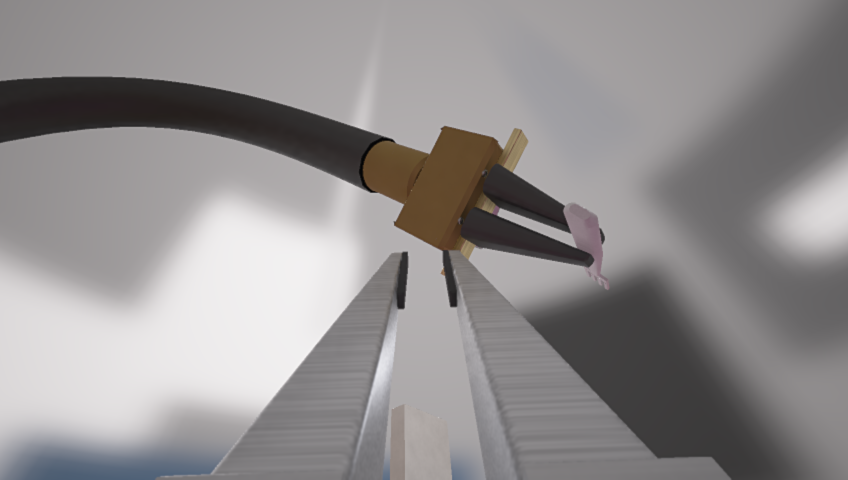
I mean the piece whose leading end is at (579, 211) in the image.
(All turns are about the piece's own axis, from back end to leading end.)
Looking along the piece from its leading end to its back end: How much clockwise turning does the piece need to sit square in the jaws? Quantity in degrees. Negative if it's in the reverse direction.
-12

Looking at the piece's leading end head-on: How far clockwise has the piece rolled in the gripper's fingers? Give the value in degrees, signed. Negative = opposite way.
12
